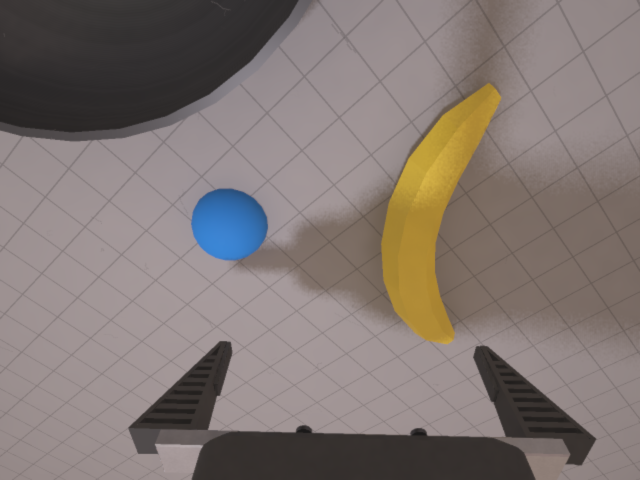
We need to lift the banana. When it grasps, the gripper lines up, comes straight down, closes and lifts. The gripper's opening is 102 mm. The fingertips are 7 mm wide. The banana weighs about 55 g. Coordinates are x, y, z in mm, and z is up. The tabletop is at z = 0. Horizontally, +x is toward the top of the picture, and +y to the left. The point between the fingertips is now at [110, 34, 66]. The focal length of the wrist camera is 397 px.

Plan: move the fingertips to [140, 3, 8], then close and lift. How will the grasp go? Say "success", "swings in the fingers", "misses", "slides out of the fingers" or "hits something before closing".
success

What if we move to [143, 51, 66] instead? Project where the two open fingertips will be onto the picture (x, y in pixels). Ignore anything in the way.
[178, 283] and [445, 287]

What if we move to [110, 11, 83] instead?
[279, 379] and [546, 385]
